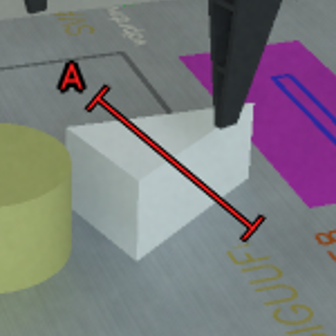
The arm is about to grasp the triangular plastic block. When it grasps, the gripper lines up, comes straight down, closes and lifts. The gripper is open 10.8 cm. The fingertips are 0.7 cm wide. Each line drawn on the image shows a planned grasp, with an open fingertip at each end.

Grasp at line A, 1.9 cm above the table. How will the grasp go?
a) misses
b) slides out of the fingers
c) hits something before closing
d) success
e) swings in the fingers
d
